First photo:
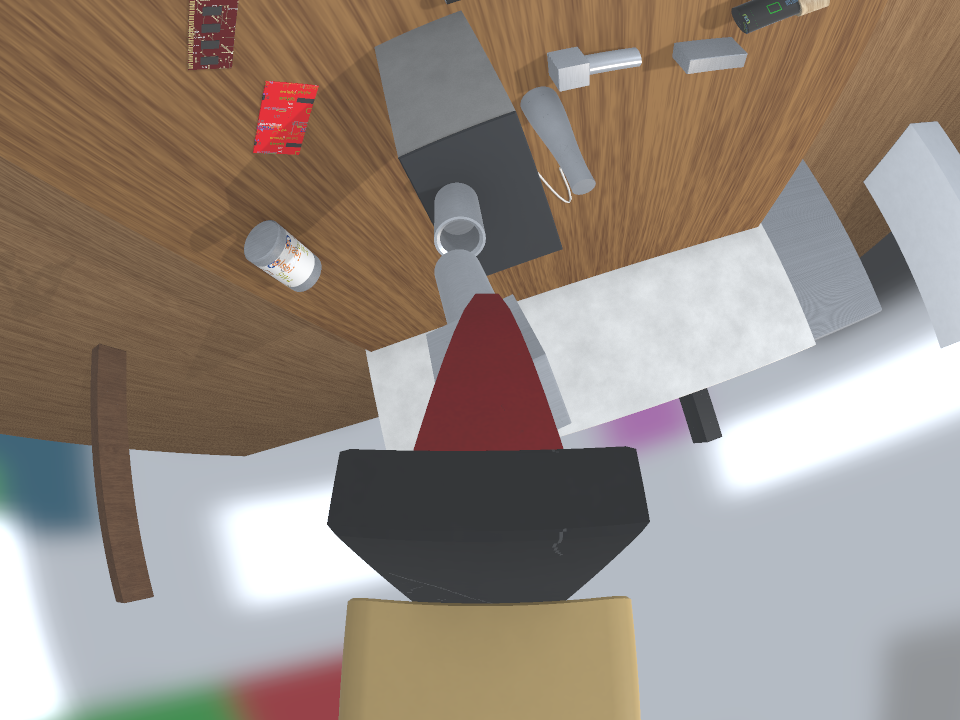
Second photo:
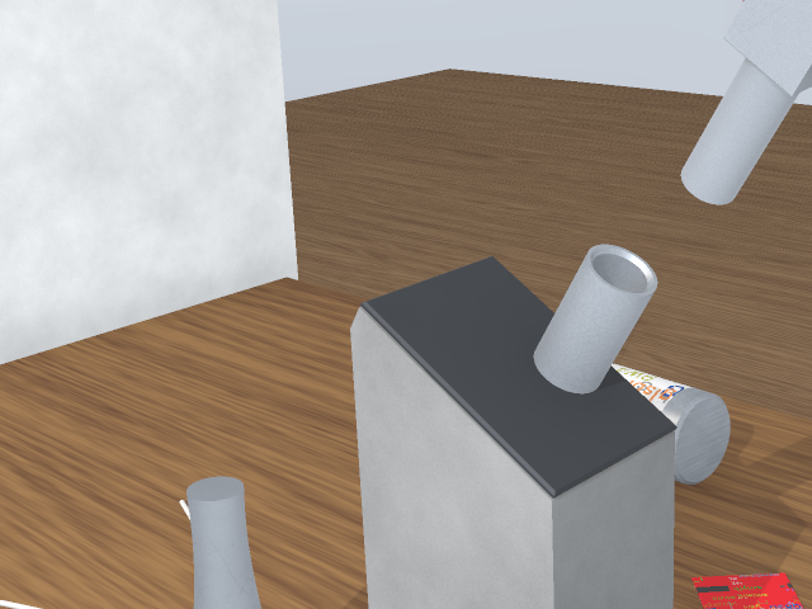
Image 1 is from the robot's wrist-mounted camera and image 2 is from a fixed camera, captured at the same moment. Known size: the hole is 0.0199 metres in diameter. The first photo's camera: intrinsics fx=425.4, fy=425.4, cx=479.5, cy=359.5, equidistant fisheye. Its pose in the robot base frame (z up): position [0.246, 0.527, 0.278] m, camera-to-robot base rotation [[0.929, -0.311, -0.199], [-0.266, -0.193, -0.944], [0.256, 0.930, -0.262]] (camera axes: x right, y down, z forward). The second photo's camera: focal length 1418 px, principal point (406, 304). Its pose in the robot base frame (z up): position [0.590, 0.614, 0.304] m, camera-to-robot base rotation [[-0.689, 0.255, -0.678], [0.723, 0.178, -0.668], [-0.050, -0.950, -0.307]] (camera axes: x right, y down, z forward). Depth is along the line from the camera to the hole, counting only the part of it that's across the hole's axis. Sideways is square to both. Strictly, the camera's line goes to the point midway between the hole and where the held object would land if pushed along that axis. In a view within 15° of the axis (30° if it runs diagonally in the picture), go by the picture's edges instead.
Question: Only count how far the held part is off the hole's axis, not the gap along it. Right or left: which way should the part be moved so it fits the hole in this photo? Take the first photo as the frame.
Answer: right
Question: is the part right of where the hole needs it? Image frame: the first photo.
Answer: no
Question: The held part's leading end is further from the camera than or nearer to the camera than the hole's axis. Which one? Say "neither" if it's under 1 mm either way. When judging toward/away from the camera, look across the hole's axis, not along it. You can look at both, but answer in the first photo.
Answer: Nearer
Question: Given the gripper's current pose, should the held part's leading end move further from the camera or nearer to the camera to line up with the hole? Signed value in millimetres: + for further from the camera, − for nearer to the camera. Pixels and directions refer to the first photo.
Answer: 12
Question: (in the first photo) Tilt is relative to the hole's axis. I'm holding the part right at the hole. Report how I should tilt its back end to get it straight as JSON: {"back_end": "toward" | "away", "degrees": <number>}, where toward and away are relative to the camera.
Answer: {"back_end": "away", "degrees": 6.5}
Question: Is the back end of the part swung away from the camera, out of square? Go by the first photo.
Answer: No
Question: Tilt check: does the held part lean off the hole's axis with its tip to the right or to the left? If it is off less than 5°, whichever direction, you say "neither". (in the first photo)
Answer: Left
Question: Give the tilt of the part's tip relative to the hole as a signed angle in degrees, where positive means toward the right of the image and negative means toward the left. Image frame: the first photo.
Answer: -7.2°
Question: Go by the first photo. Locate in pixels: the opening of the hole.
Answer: (459, 239)
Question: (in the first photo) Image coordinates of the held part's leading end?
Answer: (457, 270)
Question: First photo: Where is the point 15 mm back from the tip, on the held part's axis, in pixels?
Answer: (464, 288)
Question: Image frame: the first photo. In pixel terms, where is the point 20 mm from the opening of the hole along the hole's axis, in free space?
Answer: (462, 260)
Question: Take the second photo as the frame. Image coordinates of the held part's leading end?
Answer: (708, 183)
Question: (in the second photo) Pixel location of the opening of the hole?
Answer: (622, 269)
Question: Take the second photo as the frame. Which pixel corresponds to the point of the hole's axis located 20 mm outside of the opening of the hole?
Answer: (647, 224)
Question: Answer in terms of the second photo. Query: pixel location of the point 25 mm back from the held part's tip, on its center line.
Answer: (743, 124)
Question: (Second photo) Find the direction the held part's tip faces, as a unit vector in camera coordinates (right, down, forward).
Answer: [-0.26, 0.64, 0.73]
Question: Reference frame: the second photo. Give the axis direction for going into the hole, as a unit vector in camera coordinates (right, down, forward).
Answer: [-0.32, 0.73, 0.60]
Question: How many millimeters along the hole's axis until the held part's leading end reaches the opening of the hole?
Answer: 47 mm
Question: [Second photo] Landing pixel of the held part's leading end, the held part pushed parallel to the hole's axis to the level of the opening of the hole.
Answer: (644, 292)
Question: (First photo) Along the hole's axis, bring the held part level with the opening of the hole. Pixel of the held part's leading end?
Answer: (453, 219)
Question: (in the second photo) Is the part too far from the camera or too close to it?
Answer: Too close to the camera, by 6 mm.
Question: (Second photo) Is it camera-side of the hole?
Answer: Yes.
